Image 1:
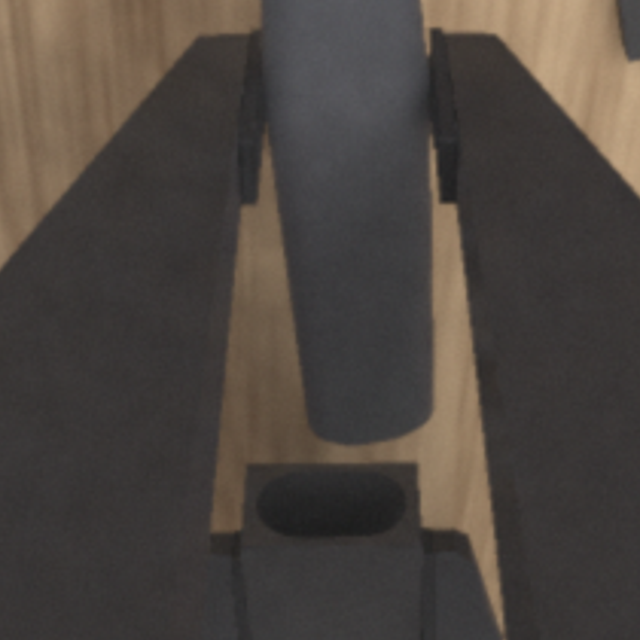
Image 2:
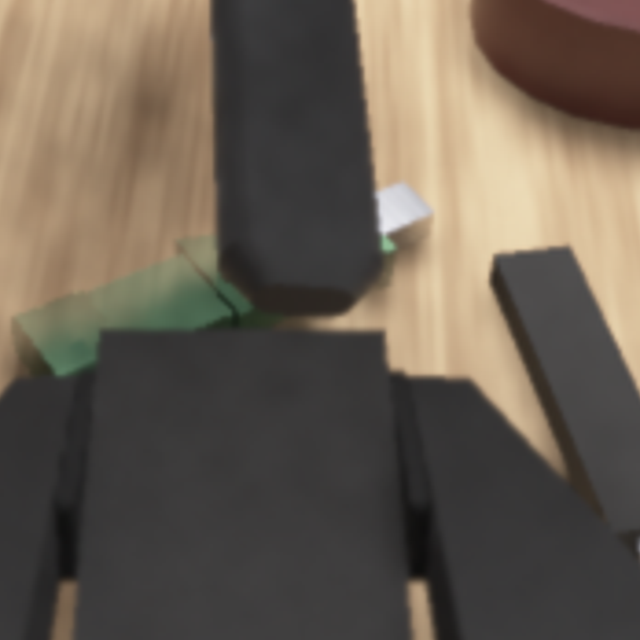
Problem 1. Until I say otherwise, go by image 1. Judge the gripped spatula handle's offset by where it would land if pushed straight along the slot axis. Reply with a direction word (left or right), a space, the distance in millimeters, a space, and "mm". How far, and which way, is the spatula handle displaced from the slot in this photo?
right 5 mm
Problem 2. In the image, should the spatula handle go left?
Yes
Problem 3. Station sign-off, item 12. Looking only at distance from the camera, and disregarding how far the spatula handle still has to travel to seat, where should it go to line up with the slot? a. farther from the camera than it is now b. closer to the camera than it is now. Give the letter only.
b
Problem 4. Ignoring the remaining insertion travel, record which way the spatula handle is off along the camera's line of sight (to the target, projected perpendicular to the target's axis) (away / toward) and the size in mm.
Away, 1 mm
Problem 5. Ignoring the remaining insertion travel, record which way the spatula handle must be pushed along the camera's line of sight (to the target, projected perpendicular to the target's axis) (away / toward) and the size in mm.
Toward, 1 mm
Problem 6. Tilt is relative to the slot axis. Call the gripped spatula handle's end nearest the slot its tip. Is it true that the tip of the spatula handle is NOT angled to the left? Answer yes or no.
yes
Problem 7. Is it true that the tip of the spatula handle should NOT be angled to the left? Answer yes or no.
no
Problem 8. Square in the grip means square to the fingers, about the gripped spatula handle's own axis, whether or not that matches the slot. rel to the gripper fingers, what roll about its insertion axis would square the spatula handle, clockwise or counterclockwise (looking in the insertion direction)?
clockwise
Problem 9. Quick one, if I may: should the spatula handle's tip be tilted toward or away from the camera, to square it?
Toward
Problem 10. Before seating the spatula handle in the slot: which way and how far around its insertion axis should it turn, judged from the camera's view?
clockwise 8.6°
